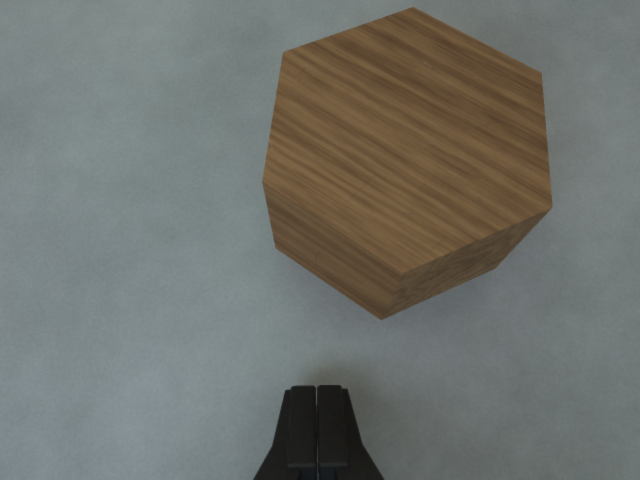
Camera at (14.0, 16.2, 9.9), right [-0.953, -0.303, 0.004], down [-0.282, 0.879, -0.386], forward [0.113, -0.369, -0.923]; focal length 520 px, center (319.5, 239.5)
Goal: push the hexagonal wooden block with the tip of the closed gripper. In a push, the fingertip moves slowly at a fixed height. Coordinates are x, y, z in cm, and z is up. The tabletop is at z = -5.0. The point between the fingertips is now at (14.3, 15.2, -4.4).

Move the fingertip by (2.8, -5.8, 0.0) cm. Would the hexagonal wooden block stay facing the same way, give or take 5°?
No
